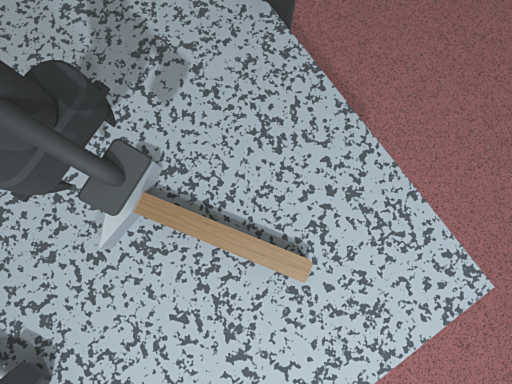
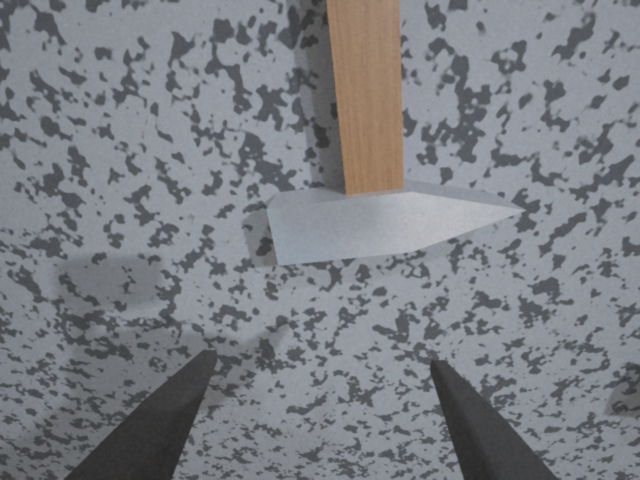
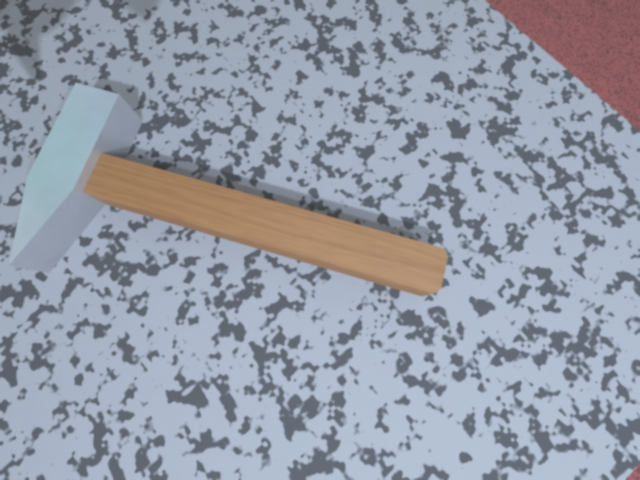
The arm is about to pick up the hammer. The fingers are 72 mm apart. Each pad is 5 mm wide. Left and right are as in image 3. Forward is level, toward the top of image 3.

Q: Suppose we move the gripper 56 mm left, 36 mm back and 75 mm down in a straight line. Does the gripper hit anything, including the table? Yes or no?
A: No
